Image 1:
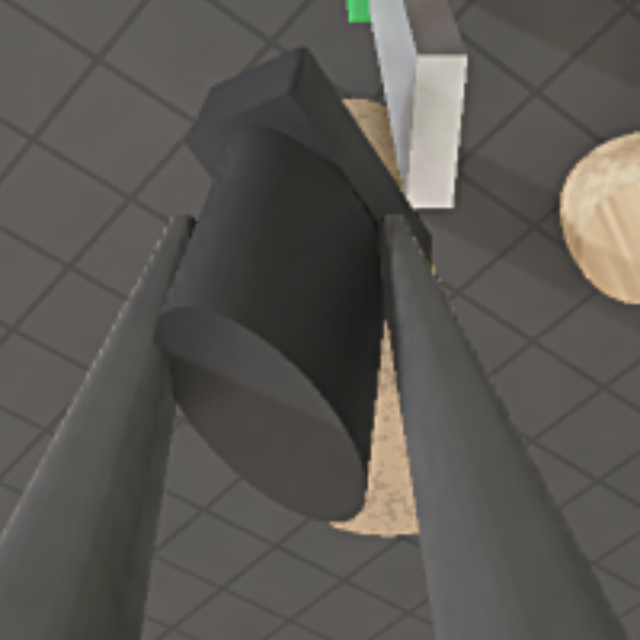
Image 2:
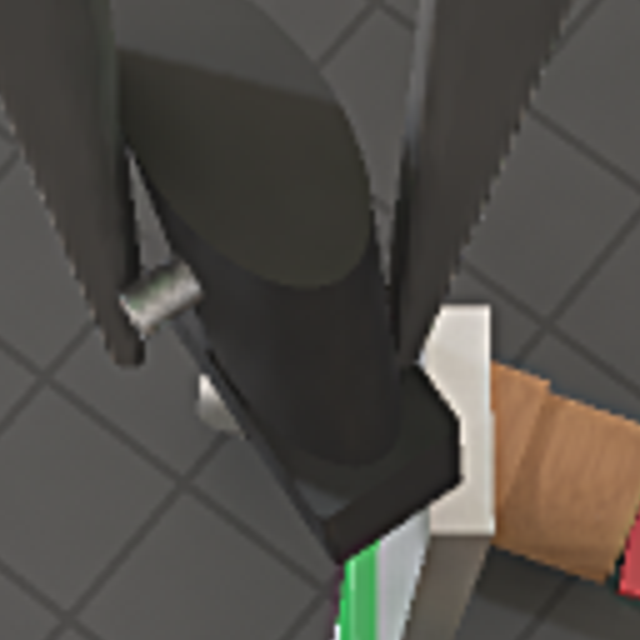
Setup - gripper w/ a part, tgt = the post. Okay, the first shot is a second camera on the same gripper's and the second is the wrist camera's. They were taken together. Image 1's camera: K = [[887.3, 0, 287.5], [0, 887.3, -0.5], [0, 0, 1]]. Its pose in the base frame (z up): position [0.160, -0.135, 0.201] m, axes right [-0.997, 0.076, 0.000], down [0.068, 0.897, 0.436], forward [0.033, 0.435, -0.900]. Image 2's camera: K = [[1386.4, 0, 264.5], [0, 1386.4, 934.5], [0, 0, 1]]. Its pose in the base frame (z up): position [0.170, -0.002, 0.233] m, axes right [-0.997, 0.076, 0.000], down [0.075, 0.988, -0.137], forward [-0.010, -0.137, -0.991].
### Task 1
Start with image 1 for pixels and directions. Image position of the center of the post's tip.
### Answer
[435, 135]

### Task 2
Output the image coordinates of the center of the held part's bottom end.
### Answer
[323, 164]

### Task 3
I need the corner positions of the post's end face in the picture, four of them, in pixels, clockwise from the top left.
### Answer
[417, 55], [467, 55], [452, 207], [406, 207]

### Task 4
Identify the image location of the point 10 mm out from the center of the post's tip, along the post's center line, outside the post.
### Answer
[448, 183]

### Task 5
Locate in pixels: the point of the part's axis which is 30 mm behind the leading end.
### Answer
[277, 361]

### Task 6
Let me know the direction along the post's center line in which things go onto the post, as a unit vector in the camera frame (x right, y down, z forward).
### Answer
[0.00, -0.44, 0.90]

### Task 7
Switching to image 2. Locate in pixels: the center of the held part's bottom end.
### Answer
[311, 395]

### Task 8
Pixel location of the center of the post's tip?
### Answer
[459, 418]

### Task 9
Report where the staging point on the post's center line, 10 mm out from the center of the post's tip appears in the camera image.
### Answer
[475, 361]

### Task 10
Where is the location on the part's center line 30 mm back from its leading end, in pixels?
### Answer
[250, 185]

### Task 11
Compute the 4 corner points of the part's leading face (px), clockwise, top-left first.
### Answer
[162, 314], [286, 227], [468, 481], [337, 570]

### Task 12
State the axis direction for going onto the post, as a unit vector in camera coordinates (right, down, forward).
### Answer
[0.00, 0.14, 0.99]

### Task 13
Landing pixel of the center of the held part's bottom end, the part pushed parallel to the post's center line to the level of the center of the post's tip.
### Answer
[309, 424]

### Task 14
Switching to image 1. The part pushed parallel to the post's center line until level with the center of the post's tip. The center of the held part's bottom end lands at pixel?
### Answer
[321, 139]

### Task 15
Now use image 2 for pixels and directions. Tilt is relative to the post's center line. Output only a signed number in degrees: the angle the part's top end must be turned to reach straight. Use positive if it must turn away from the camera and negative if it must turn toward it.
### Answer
3

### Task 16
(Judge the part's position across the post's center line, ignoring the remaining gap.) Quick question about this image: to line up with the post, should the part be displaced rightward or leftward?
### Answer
It should be displaced rightward.

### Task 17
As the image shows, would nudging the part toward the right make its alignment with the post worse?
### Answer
No

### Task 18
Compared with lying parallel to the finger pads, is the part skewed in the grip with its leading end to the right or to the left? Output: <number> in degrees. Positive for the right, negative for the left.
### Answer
10

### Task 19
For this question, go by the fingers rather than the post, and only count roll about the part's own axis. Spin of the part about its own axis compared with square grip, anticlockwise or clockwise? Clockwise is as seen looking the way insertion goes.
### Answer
anticlockwise

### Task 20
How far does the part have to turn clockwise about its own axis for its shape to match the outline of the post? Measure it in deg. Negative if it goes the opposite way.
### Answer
32

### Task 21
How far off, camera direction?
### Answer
3.1 mm too close to the camera.

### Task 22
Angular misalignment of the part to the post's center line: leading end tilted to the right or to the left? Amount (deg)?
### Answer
right, 10°

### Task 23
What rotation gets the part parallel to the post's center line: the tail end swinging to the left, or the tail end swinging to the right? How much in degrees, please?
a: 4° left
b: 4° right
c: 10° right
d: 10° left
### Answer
c

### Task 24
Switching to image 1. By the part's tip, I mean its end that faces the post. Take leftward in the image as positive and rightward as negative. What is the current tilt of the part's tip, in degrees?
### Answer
-10°

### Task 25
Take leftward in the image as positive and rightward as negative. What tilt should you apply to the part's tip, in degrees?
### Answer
10°
